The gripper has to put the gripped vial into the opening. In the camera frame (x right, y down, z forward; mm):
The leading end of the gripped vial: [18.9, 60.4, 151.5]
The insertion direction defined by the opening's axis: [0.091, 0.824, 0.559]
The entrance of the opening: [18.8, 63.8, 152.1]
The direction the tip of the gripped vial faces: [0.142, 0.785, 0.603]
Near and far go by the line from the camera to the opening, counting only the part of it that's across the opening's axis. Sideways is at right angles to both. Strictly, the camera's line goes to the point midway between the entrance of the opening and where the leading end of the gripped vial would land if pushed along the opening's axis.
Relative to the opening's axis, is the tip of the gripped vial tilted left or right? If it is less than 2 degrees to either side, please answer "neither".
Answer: Right
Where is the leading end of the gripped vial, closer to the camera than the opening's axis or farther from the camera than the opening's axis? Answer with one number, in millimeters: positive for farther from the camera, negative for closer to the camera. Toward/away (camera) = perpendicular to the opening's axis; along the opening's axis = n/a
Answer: 2
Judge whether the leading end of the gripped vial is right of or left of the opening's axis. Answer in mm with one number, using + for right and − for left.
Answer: 0
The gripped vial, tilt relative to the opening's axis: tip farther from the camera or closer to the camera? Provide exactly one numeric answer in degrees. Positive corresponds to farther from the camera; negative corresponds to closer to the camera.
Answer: 4
